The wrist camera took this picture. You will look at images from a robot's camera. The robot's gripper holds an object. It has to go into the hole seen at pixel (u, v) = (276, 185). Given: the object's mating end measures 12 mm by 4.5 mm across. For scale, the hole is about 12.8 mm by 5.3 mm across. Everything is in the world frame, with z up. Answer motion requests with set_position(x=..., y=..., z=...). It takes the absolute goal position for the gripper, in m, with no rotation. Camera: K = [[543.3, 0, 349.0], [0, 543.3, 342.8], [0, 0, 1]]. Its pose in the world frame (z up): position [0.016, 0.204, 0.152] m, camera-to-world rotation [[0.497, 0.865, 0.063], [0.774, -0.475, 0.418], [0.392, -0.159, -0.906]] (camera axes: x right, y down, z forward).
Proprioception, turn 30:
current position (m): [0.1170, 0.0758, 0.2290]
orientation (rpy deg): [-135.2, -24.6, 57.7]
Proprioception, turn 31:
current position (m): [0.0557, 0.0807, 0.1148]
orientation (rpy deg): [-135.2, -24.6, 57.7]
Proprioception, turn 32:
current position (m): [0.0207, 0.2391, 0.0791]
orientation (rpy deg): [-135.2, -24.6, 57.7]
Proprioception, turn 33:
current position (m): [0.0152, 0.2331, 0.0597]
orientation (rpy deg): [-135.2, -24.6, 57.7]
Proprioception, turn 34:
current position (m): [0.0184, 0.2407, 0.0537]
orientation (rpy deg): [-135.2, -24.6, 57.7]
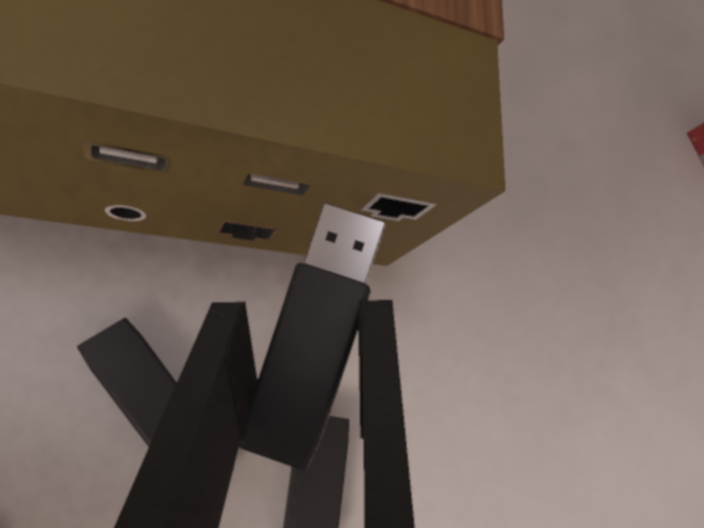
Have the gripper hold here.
set_position(x=0.0184, y=0.2407, z=0.0537)
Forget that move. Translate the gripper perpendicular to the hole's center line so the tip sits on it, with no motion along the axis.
set_position(x=0.0119, y=0.2304, z=0.0421)
